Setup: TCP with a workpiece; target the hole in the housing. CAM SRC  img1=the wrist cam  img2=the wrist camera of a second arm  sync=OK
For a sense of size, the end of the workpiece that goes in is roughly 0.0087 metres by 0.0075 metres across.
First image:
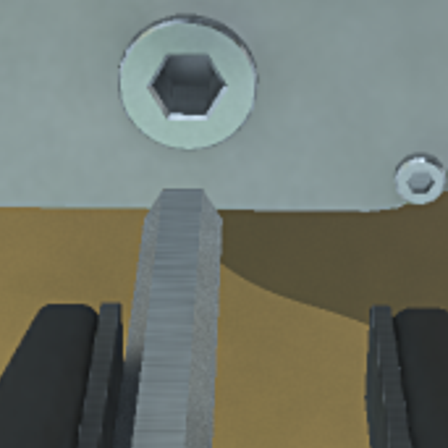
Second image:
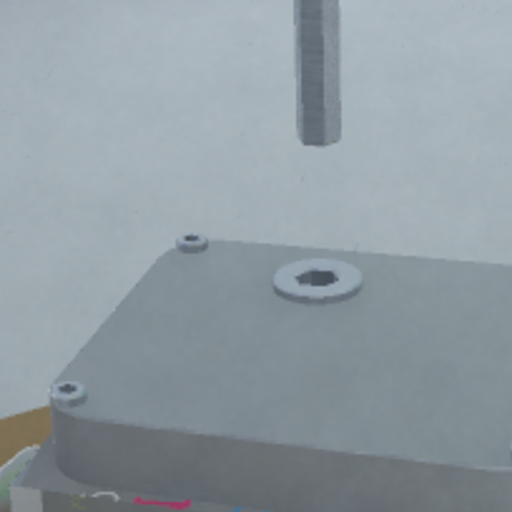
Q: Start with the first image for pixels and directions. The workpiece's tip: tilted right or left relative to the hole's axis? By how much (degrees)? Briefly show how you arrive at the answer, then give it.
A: Tip at (183, 217)
30 mm back along its center line: (170, 360)
If it were straight, that would be at (170, 360)
The difference has a component of 0.0 px right
At about 10.61 px/mm, that's 0.0 / 10.61 = 0.0 mm
Its tail end leans asin(0.0 / 30) = 0° that way
Final answer: 0 degrees
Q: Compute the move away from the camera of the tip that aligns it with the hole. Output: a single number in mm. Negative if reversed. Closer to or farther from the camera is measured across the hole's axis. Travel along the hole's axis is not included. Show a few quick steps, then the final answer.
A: The first image: tip at (183, 217), hole at (187, 87)
The second image: tip at (319, 140), hole at (317, 276)
Let g be the gap along the axis, d the offset away from the first image's camera, and s the offset to the right in the first image
s ≈ 1.0 mm
In the first image it looks 14.2 mm out along the axis: 0.37 g + 0.93 d - 0.01 s = 14.2
In the second image it looks 25.8 mm out along the axis: 0.91 g + 0.38 d + 0.15 s = 25.8
Solving: g = 26.2 mm, d = 4.9 mm
Final answer: -4.9
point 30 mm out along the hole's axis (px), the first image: (176, 192)
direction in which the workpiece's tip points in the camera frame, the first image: [0.00, -0.51, 0.86]
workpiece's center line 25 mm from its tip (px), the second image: (316, 12)
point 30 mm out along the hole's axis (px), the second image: (314, 129)
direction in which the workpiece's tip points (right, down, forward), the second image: [0.06, 0.91, 0.42]
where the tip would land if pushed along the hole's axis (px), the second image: (321, 265)
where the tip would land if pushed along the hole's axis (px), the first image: (192, 124)
